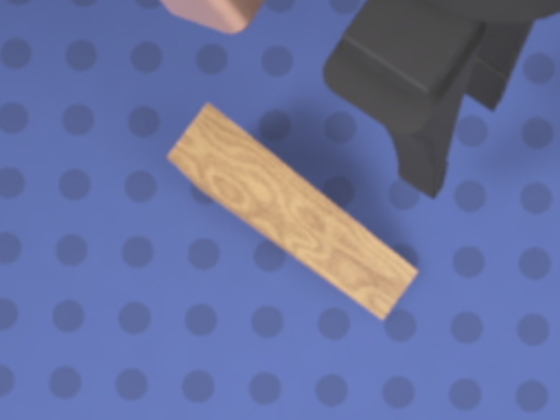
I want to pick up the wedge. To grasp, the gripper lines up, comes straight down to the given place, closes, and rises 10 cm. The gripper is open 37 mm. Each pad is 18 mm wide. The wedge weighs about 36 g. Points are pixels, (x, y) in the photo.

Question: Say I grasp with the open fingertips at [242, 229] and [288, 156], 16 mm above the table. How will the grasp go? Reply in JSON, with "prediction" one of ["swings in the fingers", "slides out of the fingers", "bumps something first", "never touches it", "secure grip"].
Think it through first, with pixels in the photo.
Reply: Way in: clear.
The fingers overlap it by 17 mm from their tips.
Width at the pads: 27 mm
Once gripped, the pads press on it head-on.
Weight: about 36 g
Center of mass: [275, 203], 6 mm horizontally from the middle of where it's gripped
The pads can hold that.
Answer: {"prediction": "secure grip"}
